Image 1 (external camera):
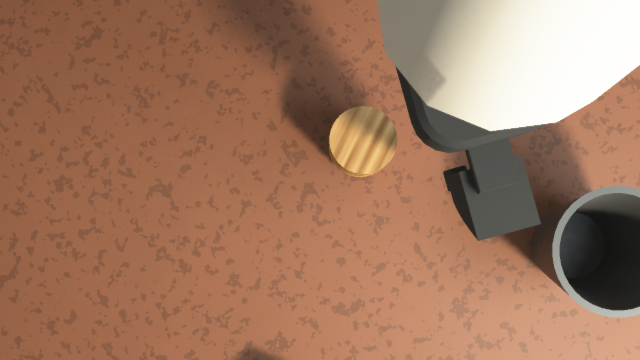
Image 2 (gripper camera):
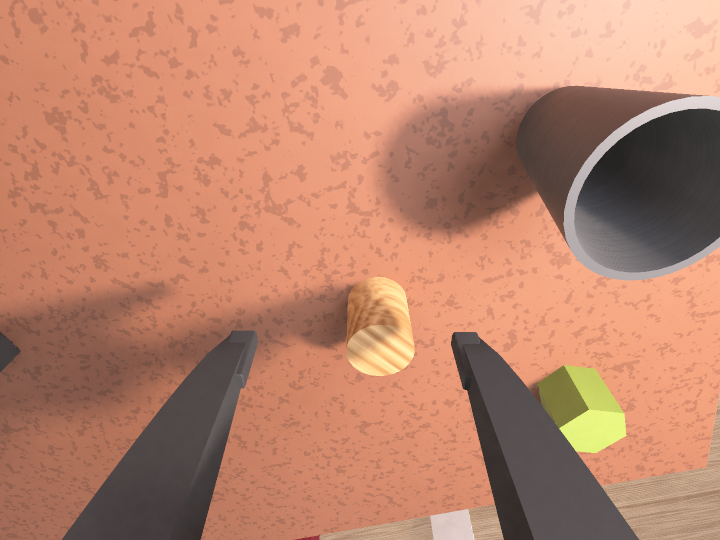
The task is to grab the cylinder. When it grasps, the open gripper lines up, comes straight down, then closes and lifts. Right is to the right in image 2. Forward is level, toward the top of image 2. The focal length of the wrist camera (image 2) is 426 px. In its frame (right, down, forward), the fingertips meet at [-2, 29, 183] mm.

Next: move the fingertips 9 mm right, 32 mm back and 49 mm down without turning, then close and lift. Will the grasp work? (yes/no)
yes

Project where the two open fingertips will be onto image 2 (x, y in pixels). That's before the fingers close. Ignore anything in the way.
[298, 322] and [445, 323]

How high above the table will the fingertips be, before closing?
26 mm

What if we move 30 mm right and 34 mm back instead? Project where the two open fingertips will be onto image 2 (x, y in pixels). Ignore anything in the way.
[330, 392] and [506, 393]
